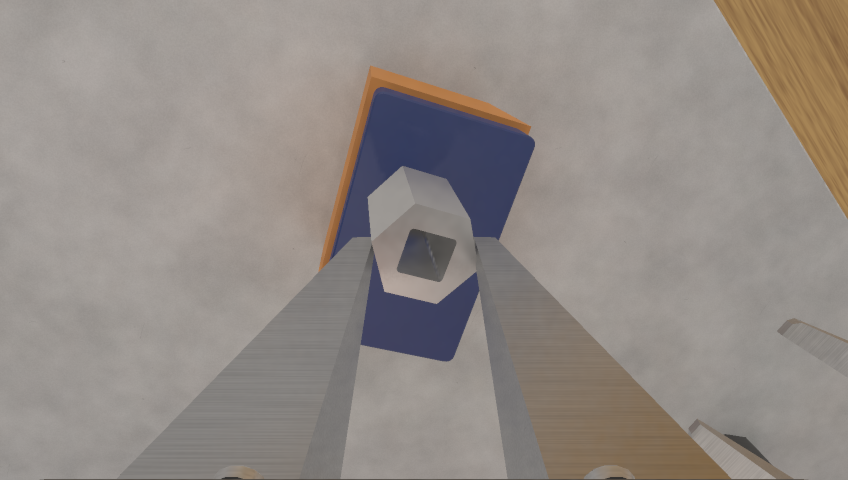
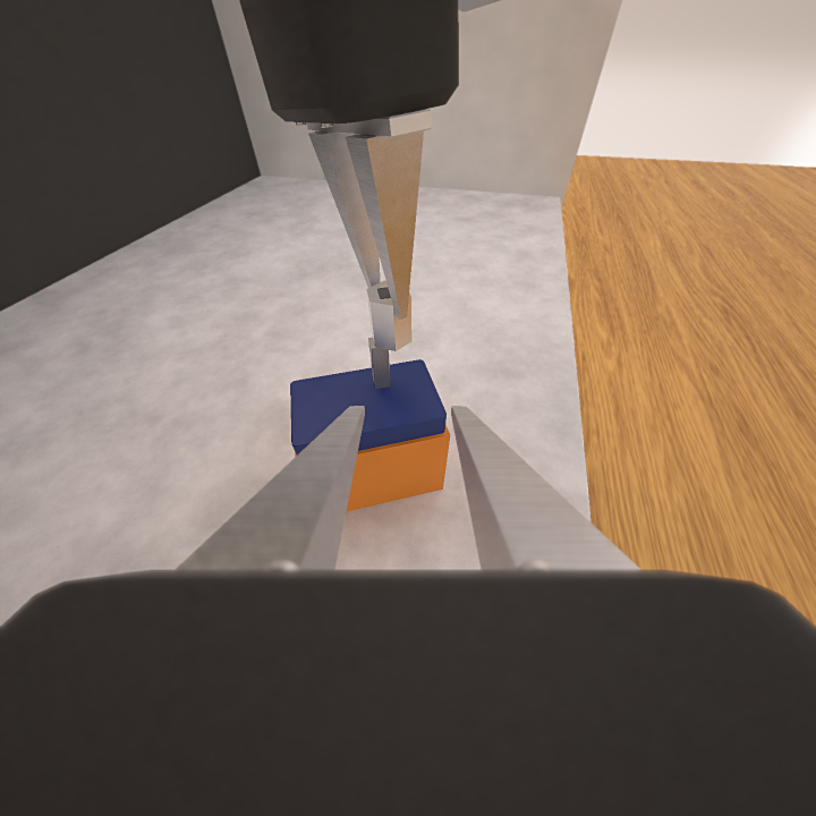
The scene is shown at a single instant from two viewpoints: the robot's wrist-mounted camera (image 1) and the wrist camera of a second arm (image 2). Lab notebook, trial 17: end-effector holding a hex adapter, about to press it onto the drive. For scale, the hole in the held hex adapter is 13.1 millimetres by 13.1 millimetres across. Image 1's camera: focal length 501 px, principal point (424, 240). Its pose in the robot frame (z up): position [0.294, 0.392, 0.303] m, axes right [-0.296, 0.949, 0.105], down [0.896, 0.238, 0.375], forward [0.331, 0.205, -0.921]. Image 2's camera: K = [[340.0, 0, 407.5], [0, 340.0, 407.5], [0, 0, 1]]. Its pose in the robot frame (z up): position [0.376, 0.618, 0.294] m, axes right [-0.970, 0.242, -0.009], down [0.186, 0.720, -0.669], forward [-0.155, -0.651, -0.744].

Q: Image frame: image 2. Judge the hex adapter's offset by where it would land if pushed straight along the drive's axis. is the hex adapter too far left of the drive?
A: no
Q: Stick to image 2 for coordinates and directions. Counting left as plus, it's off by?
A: -10 mm
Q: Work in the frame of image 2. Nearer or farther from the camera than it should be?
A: farther
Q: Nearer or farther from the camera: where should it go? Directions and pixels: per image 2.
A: nearer
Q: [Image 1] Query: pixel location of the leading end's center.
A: (411, 209)
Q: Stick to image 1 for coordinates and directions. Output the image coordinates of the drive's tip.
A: (405, 236)
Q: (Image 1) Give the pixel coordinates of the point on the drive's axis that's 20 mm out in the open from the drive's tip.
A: (410, 260)
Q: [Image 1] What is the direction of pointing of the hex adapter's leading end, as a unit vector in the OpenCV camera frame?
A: [-0.13, -0.40, 0.91]
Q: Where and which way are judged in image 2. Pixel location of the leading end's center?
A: (391, 338)
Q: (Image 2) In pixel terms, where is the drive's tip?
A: (378, 341)
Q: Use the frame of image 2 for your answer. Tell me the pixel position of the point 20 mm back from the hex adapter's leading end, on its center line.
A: (390, 314)
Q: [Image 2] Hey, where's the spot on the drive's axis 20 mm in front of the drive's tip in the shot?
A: (375, 317)
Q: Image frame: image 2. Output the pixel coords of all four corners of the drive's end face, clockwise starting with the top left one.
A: (367, 337), (385, 335), (388, 345), (370, 348)
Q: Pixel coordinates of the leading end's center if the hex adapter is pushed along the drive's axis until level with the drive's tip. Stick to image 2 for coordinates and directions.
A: (391, 338)
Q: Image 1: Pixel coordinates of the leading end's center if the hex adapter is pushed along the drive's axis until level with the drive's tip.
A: (411, 208)
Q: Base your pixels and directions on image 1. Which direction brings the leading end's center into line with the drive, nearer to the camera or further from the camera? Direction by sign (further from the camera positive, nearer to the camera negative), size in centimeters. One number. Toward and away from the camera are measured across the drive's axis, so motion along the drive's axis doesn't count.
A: +0.9
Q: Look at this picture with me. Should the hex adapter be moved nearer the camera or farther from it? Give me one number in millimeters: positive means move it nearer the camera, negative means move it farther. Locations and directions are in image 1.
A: -9 mm
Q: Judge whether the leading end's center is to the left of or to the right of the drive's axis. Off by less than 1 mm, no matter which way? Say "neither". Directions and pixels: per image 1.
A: Right
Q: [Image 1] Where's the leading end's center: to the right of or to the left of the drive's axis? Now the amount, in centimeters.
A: Right, 0.4 cm
